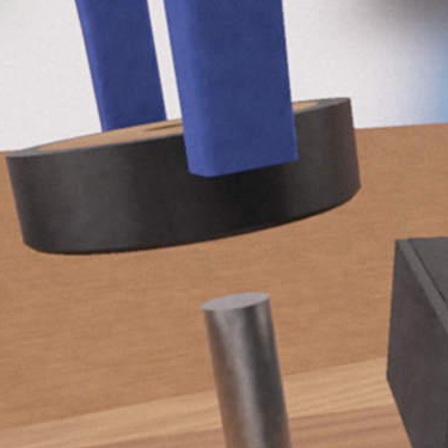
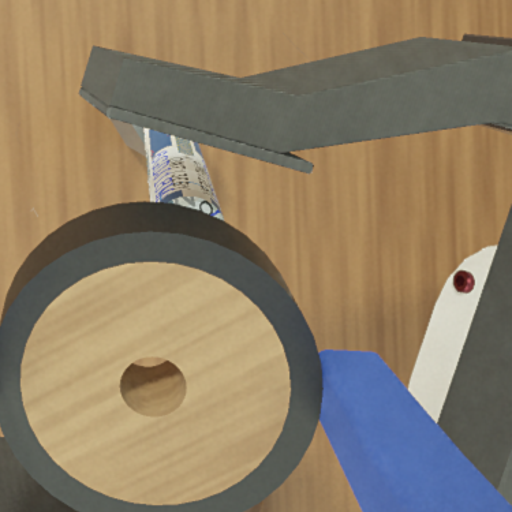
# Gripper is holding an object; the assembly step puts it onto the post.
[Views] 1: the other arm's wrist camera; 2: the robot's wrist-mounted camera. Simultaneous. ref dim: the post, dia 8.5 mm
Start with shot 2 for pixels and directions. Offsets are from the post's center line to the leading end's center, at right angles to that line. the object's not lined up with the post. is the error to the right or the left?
to the left
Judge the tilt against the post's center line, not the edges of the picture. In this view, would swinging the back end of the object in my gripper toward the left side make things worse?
No
